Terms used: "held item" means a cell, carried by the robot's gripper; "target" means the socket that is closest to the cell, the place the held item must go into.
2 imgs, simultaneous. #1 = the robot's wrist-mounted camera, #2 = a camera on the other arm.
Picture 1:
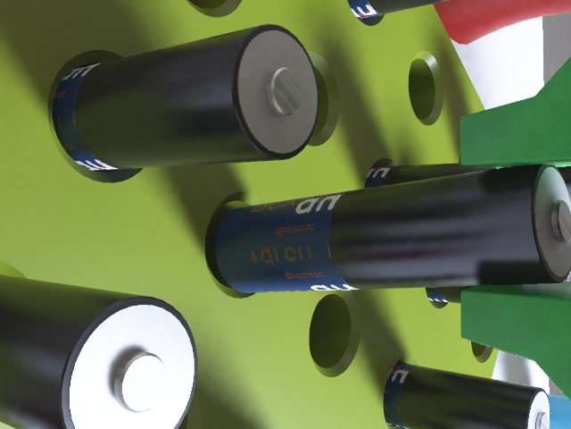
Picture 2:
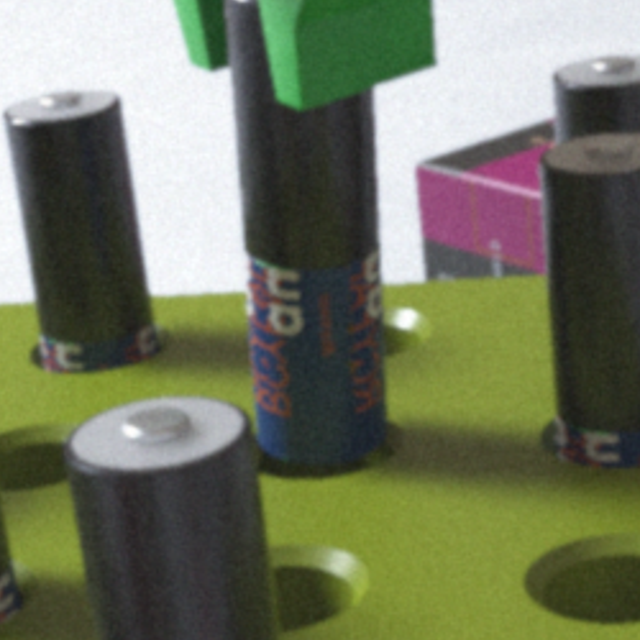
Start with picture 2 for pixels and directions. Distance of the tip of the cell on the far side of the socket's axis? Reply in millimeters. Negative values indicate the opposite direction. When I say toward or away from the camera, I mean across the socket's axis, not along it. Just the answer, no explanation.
1
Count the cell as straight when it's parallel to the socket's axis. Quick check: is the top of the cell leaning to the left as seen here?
No.
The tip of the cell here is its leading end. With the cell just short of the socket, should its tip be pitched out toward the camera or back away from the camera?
Out toward the camera
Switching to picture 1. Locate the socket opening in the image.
(243, 244)
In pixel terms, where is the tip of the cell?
(245, 249)
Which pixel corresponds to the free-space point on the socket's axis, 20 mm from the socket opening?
(317, 249)
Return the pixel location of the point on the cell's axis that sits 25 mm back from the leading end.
(339, 241)
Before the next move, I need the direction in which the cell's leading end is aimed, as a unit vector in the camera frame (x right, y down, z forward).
[-0.76, 0.10, 0.65]
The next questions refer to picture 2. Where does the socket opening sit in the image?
(322, 444)
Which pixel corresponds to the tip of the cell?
(322, 434)
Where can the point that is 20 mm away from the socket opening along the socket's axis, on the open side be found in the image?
(306, 310)
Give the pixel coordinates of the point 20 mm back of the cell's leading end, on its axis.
(315, 305)
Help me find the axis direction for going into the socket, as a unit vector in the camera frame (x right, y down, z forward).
[0.09, 0.91, 0.41]
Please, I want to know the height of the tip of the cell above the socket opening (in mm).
1
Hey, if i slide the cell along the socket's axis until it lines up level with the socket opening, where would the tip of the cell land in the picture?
(323, 441)
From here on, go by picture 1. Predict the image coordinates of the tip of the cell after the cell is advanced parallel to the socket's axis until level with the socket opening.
(241, 249)
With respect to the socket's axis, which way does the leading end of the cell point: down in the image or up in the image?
down
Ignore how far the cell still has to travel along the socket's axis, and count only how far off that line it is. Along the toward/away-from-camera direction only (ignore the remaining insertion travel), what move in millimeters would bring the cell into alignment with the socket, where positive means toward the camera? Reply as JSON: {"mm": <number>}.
{"mm": -1}
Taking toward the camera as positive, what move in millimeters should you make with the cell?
-1 mm
